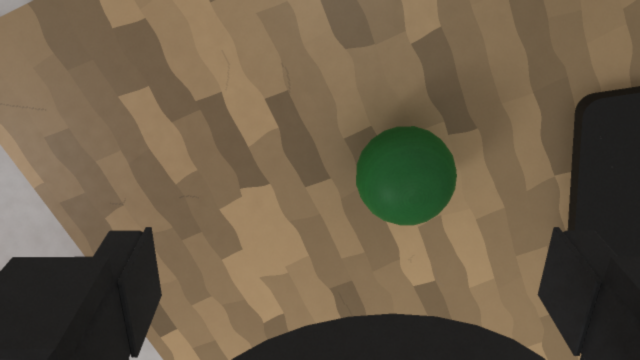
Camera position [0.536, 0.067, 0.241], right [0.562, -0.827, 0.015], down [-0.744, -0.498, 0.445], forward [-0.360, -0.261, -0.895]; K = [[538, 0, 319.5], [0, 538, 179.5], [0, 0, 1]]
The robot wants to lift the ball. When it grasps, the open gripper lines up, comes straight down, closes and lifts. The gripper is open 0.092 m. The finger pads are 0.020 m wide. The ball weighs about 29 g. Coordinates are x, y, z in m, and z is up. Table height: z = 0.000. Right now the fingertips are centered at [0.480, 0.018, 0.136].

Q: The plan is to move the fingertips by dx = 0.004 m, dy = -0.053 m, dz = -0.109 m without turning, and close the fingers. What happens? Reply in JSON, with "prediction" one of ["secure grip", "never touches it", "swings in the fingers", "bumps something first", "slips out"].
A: {"prediction": "secure grip"}
